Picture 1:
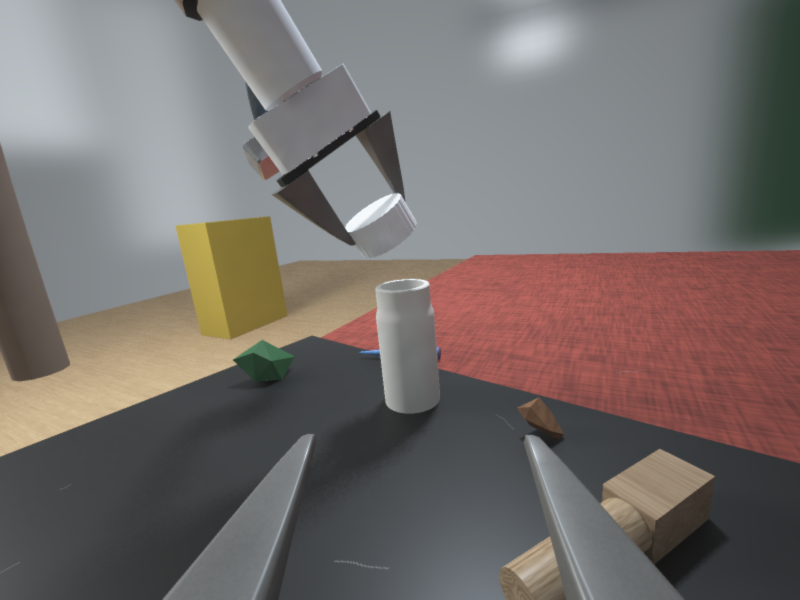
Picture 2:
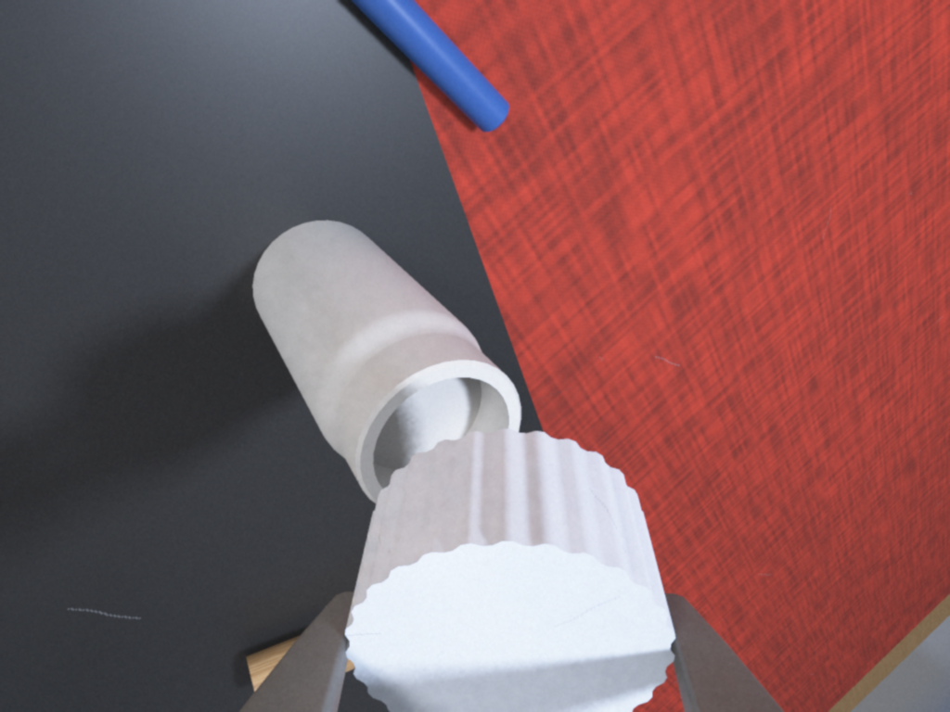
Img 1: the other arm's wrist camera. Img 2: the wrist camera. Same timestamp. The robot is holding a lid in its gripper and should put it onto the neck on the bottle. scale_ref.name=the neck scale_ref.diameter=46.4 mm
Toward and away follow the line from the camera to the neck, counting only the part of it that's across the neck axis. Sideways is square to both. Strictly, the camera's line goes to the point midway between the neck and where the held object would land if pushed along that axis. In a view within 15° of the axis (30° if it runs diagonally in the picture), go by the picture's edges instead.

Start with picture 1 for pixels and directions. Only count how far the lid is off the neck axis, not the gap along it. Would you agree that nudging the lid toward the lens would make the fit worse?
No
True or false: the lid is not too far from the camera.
False
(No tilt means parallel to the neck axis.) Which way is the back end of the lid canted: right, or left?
It's canted left.
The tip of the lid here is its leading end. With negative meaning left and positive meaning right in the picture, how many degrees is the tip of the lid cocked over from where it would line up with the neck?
26°
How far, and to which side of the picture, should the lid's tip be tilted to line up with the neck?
26° to the left
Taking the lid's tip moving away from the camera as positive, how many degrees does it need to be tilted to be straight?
-15°
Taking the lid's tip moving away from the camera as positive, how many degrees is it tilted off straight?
15°
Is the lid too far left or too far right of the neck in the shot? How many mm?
Left, 8 mm
